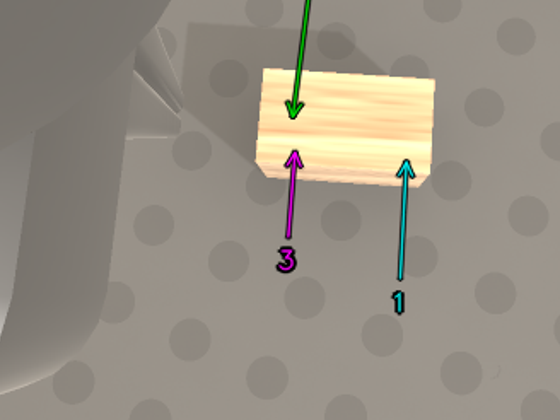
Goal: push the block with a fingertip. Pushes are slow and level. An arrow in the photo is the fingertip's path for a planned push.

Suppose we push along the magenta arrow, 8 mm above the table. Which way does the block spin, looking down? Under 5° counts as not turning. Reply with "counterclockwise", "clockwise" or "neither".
clockwise

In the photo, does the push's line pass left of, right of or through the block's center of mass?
Left of it

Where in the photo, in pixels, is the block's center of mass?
[345, 131]

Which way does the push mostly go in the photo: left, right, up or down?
up
